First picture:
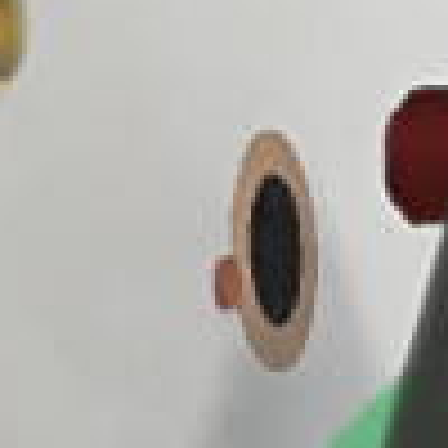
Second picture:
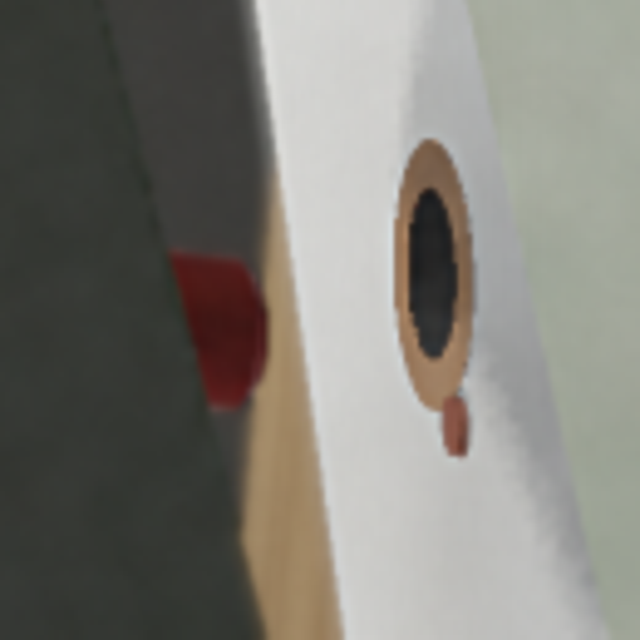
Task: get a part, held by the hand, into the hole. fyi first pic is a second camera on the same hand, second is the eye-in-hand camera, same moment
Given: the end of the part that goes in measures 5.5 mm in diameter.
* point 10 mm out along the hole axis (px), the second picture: [165, 252]
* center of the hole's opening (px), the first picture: [275, 248]
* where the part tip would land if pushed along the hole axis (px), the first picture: [254, 181]
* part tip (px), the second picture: [255, 336]
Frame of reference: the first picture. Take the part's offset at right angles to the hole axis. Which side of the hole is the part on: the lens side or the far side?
the lens side
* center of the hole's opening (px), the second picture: [432, 273]
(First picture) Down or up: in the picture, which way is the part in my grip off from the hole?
up
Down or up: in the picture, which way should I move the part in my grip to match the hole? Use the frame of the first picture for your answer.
down
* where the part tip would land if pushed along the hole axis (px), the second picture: [418, 348]
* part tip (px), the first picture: [396, 157]
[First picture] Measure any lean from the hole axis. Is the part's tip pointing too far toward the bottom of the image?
No
